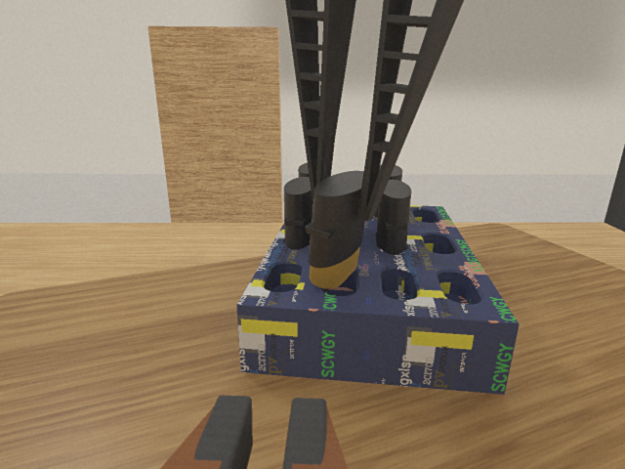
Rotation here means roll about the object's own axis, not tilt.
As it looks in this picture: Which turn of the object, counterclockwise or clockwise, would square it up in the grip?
Clockwise
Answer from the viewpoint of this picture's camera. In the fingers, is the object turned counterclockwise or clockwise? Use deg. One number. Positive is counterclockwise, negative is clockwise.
+6
